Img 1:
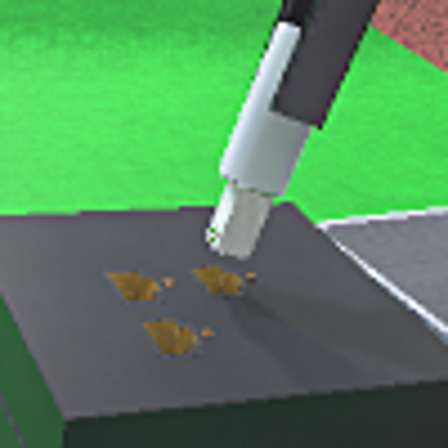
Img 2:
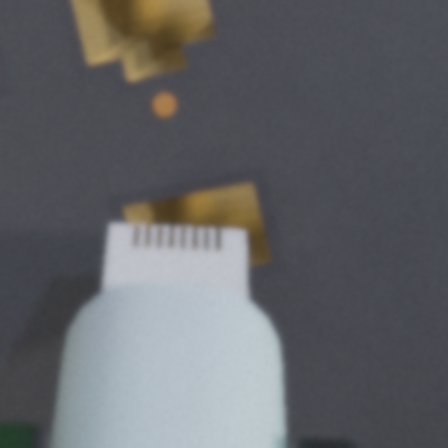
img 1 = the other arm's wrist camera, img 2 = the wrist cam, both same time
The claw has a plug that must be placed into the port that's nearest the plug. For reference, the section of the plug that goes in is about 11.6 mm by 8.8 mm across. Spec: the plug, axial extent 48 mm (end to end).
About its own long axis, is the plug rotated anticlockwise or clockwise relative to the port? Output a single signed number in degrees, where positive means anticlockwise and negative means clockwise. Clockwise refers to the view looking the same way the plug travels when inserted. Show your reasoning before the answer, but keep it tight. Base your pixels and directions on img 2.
Across its tip, its midline runs from (109,256) to (243,263)
Matched to the port, that would run from (112,275) to (241,244)
So it's rolled about 18° clockwise
=> -18

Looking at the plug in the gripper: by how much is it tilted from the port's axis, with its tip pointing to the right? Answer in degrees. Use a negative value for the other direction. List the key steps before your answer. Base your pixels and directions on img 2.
Tip at (176,259)
20 mm back along its center line: (170,396)
If it were straight, that would be at (117,334)
The difference has a component of 50.5 px to the right
At about 12.75 px/mm, that's 50.5 / 12.75 = 4.0 mm
Its tail end leans asin(4.0 / 20) = 12° that way, so its tip points to the left
=> -12

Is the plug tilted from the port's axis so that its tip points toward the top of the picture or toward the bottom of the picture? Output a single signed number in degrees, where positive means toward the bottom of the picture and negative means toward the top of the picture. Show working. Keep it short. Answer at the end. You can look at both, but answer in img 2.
Tip at (176,259)
20 mm back along its center line: (170,396)
If it were straight, that would be at (117,334)
The difference has a component of 61.8 px toward the bottom of the picture
At about 12.91 px/mm, that's 61.8 / 12.91 = 4.8 mm
Its tail end leans asin(4.8 / 20) = 14° that way, so its tip points toward the top of the picture
=> -14
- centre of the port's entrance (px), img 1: (216,280)
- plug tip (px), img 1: (223,248)
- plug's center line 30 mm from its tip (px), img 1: (277,118)
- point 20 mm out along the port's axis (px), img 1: (234,200)
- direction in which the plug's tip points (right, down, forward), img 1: [-0.32, 0.87, 0.37]
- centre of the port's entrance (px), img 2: (197,234)
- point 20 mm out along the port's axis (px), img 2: (143,302)
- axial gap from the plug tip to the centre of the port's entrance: 8.2 mm
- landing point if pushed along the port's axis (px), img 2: (197,233)
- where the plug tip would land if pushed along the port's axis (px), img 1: (216,280)
